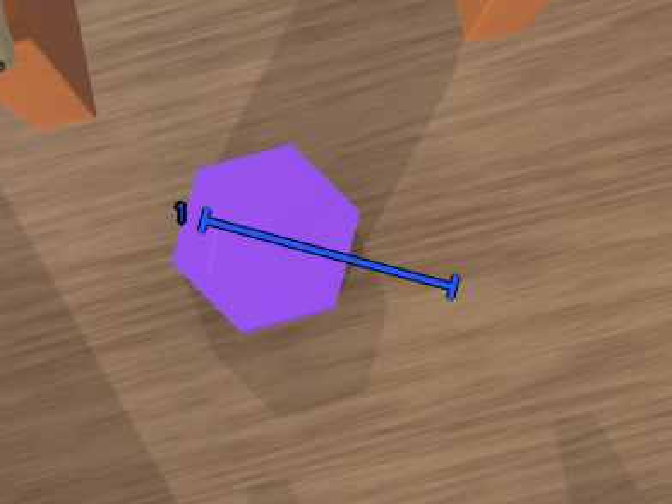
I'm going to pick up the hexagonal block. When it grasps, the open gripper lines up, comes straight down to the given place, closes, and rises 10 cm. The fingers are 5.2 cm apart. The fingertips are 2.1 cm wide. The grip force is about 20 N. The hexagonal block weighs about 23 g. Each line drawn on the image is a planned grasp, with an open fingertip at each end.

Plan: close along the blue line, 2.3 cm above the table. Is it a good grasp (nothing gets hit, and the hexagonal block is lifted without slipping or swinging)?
No.
